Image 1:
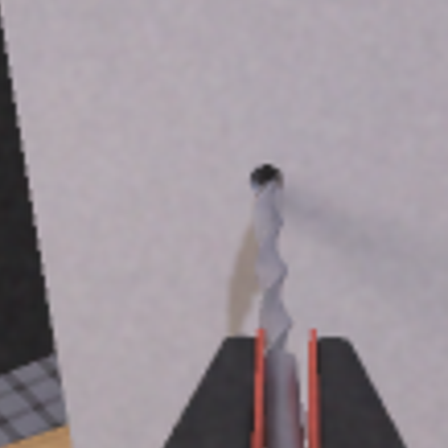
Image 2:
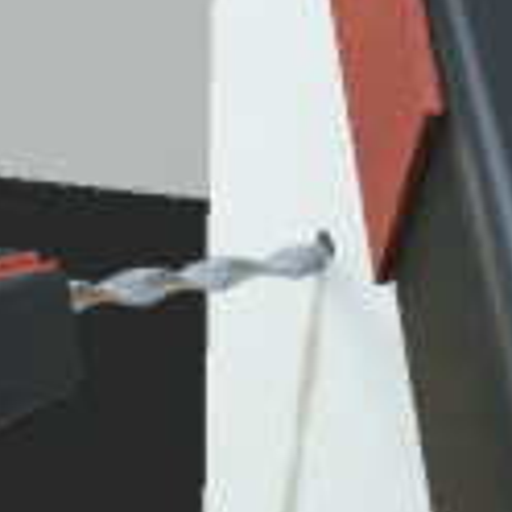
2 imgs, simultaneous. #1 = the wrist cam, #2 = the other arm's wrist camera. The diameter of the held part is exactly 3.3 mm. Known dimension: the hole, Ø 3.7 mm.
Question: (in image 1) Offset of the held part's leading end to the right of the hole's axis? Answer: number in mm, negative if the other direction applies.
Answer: 0
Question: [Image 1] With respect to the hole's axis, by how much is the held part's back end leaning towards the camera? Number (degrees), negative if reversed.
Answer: -4
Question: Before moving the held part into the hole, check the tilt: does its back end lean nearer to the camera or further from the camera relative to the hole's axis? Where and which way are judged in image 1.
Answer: Further
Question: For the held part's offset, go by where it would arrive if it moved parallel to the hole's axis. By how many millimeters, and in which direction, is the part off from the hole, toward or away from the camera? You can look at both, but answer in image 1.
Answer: 1 mm away from the camera
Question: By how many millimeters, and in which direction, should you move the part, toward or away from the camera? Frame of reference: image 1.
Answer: 1 mm toward the camera
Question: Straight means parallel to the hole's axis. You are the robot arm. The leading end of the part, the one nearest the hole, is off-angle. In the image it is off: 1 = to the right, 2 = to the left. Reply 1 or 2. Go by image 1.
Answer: 2
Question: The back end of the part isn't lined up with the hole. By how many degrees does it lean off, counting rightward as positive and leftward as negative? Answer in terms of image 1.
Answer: +4°
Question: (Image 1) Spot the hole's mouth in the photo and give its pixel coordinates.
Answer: [266, 181]
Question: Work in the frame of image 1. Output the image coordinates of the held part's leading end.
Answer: [266, 190]
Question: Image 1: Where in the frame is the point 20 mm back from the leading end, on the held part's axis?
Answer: [274, 306]
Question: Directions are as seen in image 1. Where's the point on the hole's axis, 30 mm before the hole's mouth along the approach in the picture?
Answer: [258, 344]
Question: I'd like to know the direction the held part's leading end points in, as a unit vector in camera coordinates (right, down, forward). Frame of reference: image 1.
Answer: [-0.07, -0.68, 0.73]
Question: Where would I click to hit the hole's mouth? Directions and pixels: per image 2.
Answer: [324, 248]
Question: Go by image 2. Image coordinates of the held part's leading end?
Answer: [321, 258]
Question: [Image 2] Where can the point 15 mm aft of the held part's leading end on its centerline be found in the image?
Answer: [179, 281]
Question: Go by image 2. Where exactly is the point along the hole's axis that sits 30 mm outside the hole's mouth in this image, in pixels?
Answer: [24, 263]
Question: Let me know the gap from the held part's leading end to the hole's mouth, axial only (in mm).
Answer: 0
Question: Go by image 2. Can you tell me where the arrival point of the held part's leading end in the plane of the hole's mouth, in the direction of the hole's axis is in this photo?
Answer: [323, 258]
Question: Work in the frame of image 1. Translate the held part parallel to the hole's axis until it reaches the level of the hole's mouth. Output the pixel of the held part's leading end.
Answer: [266, 188]
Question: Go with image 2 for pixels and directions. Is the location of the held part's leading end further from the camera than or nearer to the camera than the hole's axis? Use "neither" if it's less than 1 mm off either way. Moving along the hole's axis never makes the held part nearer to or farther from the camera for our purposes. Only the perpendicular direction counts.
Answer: neither
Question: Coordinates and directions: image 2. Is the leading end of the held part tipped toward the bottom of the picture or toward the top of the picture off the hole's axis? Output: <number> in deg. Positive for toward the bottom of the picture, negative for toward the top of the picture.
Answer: -5
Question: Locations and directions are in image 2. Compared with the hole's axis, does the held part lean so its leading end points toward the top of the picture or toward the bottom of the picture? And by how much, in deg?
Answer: 5° up
